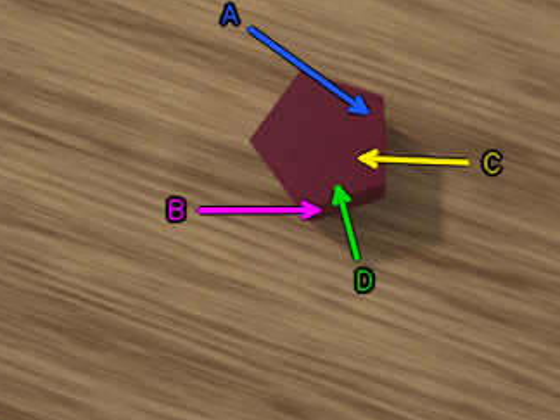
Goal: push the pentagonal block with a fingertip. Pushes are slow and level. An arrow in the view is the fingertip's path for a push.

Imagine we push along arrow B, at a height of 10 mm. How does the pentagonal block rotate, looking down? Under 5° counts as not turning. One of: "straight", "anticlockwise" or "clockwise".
anticlockwise
